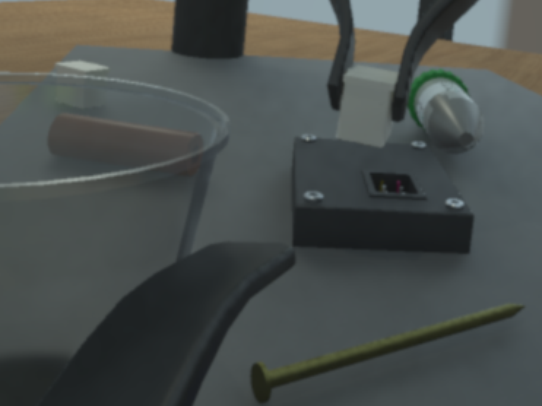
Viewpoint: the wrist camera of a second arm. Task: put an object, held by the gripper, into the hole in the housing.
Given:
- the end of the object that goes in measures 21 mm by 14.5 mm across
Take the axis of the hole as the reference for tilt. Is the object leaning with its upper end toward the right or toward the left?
Its upper end is leaning toward the right.
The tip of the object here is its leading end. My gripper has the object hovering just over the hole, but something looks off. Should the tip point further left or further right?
Further right.
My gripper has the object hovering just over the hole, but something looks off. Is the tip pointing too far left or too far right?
Too far left.
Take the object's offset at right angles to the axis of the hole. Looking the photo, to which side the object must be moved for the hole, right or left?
Right
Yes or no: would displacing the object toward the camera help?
No
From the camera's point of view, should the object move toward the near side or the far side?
Toward the far side.
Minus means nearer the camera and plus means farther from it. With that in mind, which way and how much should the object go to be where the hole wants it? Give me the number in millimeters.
+25 mm
